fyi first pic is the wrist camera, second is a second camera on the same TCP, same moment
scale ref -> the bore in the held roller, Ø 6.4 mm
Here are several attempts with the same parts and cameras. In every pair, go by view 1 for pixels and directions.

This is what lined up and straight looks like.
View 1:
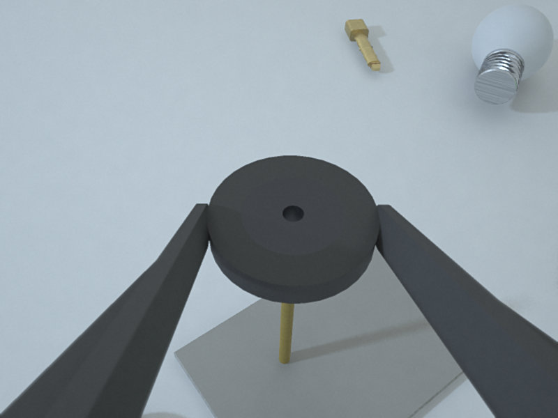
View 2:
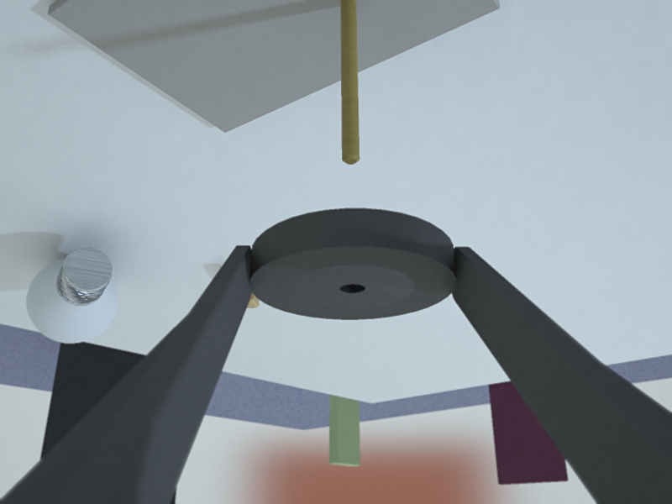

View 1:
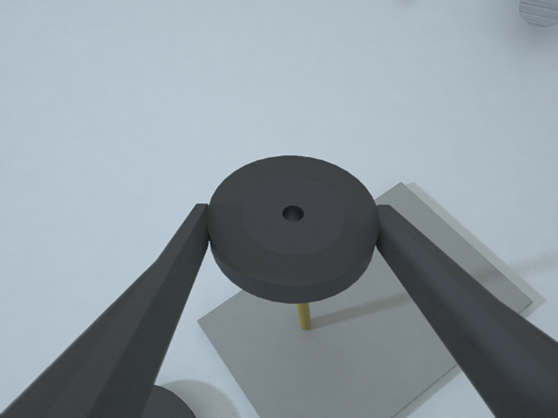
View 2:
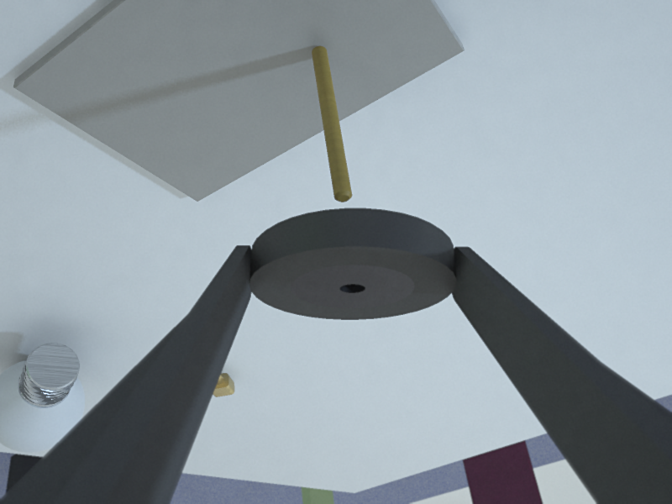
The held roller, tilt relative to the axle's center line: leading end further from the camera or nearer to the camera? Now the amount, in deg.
8 degrees nearer
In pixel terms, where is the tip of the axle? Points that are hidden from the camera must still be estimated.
[296, 262]
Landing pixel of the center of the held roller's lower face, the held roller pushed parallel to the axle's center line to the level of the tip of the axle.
[295, 258]

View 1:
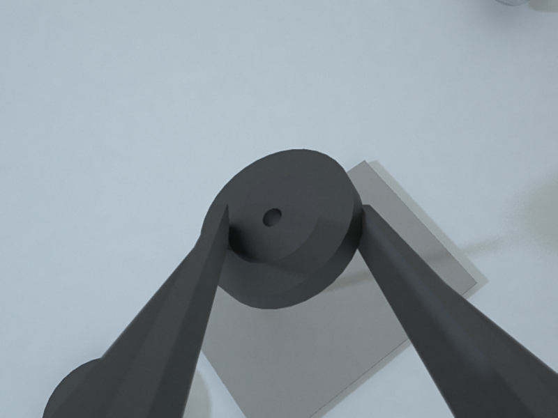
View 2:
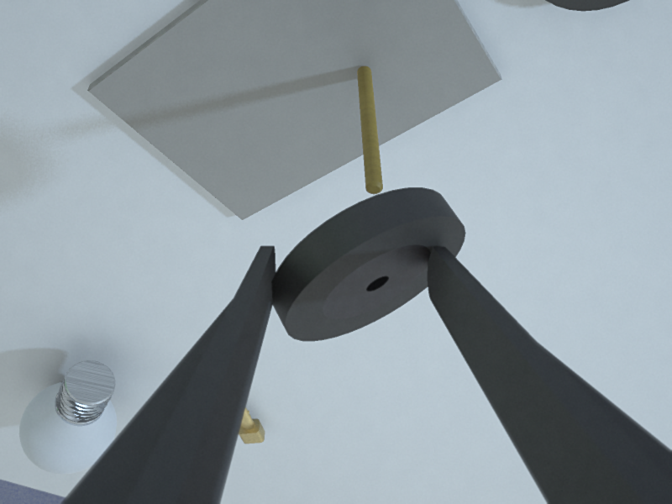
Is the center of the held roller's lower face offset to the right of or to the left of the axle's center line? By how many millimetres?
5.4 mm right
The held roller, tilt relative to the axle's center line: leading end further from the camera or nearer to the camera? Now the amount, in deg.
11 degrees nearer
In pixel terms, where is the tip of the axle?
[269, 258]
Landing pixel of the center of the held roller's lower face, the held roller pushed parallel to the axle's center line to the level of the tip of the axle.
[284, 258]

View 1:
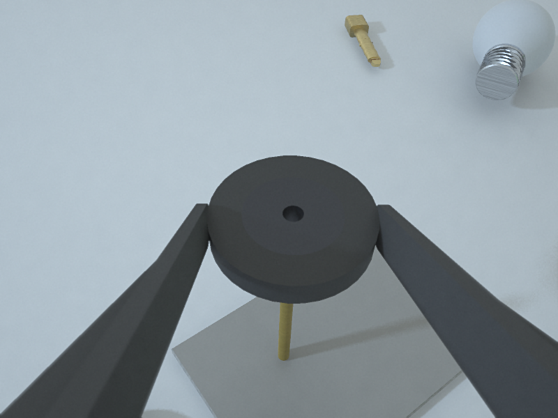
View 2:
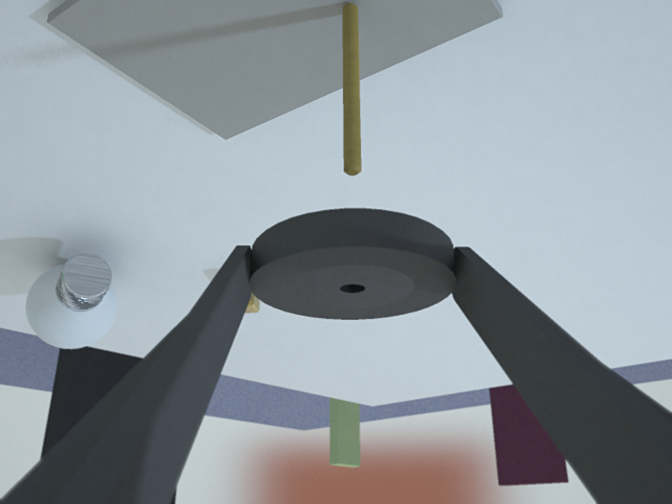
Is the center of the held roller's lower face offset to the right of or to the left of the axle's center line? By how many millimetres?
0.4 mm right
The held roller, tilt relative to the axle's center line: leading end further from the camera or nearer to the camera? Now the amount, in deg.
0 degrees
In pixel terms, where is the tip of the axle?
[288, 277]
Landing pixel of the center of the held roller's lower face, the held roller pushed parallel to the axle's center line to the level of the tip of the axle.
[289, 277]
